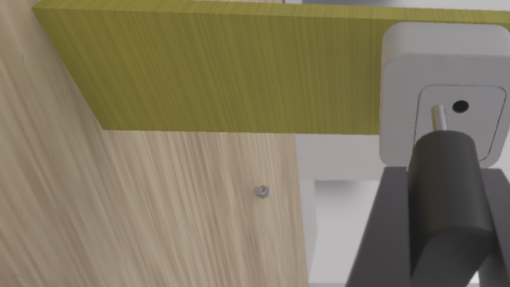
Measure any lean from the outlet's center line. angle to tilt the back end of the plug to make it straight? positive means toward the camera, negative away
+3°
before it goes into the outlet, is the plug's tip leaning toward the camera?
yes
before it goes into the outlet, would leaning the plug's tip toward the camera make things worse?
yes
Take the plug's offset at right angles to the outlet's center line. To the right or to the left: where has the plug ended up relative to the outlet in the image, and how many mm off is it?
To the left, 8.7 mm
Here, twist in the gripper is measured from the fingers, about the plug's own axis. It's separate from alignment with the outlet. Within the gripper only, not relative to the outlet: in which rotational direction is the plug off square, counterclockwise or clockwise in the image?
Clockwise
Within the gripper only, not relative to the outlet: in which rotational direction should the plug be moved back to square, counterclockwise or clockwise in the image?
Counterclockwise
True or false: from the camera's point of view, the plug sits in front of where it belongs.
True
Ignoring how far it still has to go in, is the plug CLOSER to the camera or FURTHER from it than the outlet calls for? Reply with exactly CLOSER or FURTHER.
CLOSER
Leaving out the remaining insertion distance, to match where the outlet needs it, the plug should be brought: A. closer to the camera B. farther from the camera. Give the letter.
B
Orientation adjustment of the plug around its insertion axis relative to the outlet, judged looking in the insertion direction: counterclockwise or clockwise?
counterclockwise
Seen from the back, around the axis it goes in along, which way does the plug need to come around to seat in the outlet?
Counterclockwise
